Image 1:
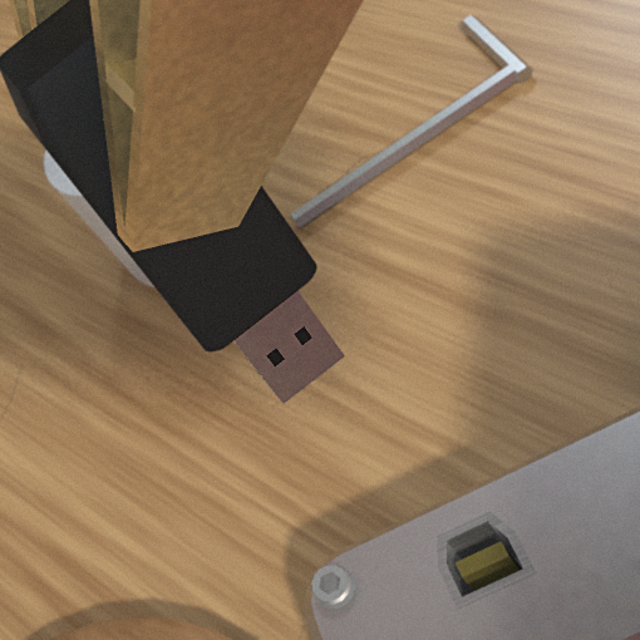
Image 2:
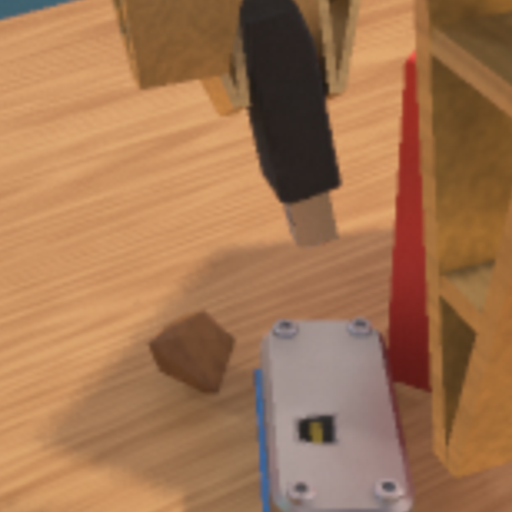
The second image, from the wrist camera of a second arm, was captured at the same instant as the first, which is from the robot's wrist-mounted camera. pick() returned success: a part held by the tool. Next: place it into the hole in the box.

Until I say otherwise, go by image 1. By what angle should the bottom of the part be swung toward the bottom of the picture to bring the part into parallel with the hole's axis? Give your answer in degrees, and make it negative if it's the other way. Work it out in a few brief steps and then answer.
Bottom at [299, 363]
30 mm back along its center line: [152, 167]
If it were straight, that would be at [168, 204]
The difference has a component of 45.8 px toward the top of the picture
At about 7.96 px/mm, that's 45.8 / 7.96 = 5.8 mm
Its top leans asin(5.8 / 30) = 11° that way, so its bottom points toward the bottom of the picture
=> -11
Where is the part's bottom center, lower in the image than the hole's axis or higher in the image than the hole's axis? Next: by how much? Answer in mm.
Higher, 1.5 mm
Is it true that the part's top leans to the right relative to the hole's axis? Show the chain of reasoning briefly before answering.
Bottom at [299, 363]
30 mm back along its center line: [152, 167]
If it were straight, that would be at [168, 204]
The difference has a component of 14.8 px to the left
At about 10.26 px/mm, that's 14.8 / 10.26 = 1.4 mm
Its top leans asin(1.4 / 30) = 3° that way, so its bottom points to the right
=> No
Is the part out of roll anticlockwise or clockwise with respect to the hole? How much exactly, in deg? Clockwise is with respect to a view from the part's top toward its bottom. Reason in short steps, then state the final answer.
Across its bottom, its midline runs from [269, 387] to [329, 340]
Matched to the hole, that would run from [266, 381] to [332, 345]
So it's rolled about 15° anticlockwise
=> Anticlockwise, 15 degrees
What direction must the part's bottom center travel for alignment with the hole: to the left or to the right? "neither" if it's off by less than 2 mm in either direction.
Right
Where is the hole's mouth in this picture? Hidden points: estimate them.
[479, 556]
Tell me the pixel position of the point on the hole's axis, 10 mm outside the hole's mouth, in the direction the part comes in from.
[453, 523]
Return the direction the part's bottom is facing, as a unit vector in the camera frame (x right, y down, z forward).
[0.56, 0.69, 0.45]
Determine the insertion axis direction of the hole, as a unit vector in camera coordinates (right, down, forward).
[0.53, 0.58, 0.62]
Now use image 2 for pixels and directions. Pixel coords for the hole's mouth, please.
[316, 429]
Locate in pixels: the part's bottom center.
[313, 235]
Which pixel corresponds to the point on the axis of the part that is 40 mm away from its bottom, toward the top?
[271, 41]
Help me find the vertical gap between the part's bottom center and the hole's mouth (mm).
49.2 mm
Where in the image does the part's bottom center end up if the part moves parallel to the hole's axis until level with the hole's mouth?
[307, 438]
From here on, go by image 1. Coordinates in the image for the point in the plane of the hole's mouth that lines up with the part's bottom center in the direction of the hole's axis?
[453, 552]
